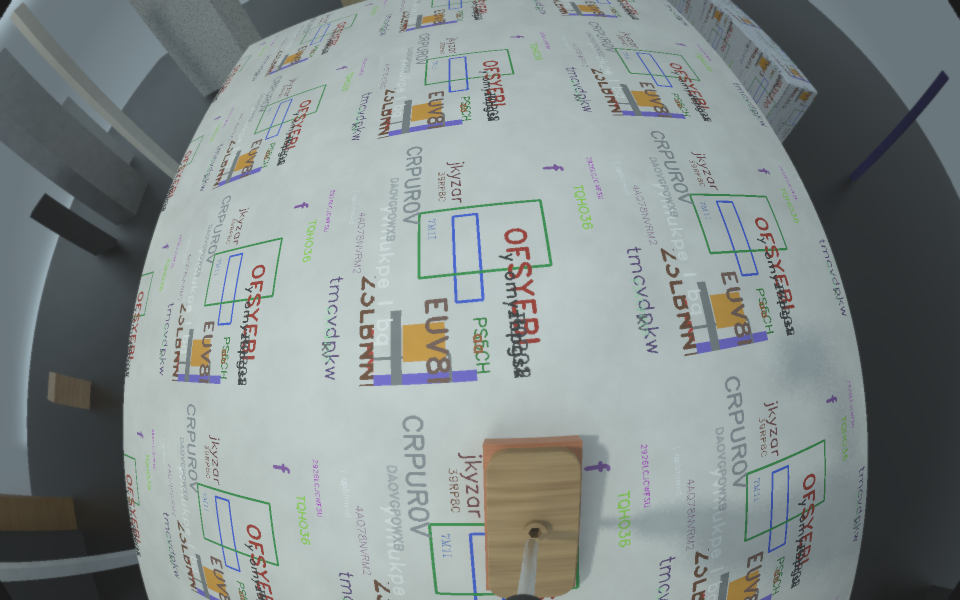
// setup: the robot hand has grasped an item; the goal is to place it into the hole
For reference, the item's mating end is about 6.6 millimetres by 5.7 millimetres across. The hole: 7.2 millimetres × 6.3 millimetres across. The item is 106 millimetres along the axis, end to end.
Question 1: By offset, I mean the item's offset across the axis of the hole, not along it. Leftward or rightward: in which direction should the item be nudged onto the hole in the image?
Rightward
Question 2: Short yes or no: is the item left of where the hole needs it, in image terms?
Yes
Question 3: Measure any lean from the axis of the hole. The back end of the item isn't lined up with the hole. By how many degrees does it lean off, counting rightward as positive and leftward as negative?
-5°
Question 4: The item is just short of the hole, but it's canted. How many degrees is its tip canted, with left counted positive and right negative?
-5°
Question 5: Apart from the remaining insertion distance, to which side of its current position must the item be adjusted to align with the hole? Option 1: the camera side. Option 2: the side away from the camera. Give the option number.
1
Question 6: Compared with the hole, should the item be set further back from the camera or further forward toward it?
Further forward
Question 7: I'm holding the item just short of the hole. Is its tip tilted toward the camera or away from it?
Away from the camera.
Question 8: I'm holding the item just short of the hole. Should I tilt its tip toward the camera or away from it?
Toward the camera.
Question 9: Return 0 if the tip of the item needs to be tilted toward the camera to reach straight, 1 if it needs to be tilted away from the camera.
0
